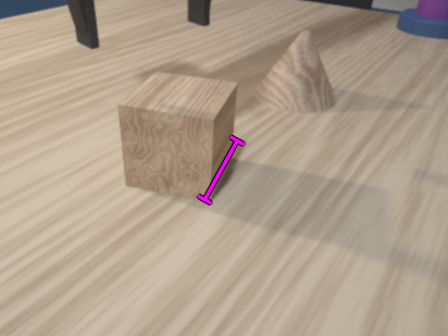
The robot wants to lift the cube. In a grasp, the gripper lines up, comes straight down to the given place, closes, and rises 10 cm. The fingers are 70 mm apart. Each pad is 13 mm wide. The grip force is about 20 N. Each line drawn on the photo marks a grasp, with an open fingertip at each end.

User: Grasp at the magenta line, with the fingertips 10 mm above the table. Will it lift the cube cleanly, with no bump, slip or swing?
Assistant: Yes
